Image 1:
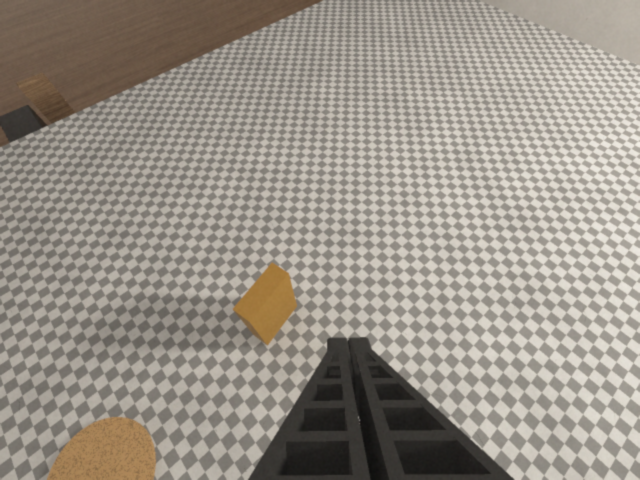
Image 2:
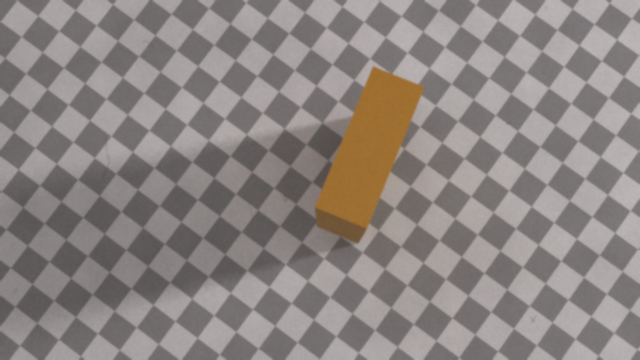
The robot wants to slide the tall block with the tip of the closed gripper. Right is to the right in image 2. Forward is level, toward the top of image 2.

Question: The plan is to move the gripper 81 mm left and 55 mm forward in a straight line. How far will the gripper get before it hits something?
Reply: All the way
